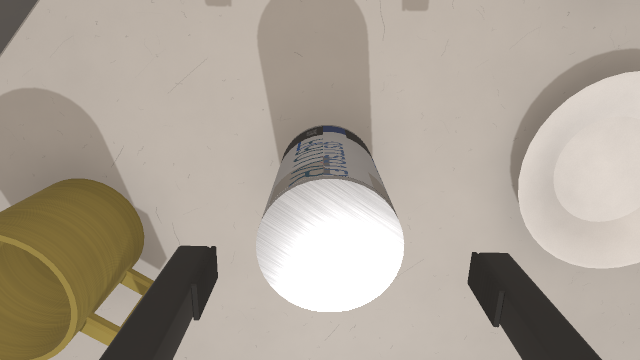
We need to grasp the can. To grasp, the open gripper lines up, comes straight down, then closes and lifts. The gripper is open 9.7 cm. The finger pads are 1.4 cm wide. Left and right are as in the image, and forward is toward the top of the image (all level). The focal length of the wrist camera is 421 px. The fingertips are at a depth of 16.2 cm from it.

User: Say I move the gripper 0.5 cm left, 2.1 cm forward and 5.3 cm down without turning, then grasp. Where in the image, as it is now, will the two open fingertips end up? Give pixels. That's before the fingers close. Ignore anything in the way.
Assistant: (230, 170) and (428, 174)

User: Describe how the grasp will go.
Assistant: It slips out as the fingers close.
